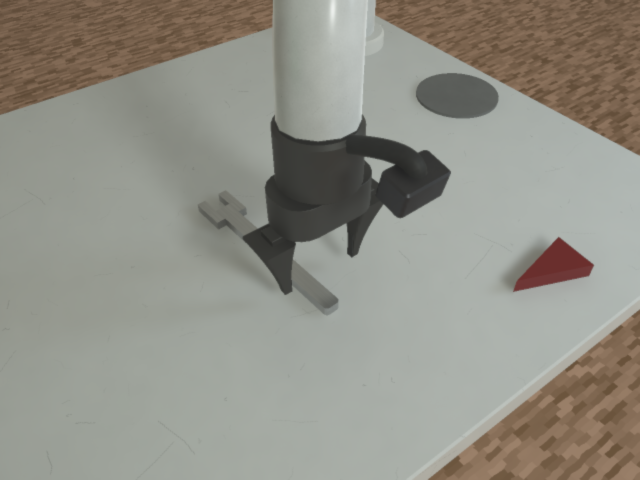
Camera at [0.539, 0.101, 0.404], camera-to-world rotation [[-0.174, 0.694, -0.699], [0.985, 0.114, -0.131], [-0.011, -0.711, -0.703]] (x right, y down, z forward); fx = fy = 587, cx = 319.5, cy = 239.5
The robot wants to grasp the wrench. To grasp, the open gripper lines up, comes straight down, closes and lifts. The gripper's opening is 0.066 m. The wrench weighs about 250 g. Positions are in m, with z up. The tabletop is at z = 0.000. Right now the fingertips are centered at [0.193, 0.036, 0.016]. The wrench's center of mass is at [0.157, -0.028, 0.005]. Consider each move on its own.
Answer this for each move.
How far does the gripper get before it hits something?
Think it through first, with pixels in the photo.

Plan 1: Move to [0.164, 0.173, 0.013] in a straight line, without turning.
Path of the gripper's tip: [320, 272] to [476, 269]
Height above the table: 0.016 m to 0.013 m
Nothing is in the way.
Answer: All the way

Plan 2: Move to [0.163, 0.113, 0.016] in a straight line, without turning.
Path of the gripper's tip: [320, 272] to [409, 258]
Height above the table: 0.016 m to 0.016 m
Nothing is in the way.
Answer: All the way
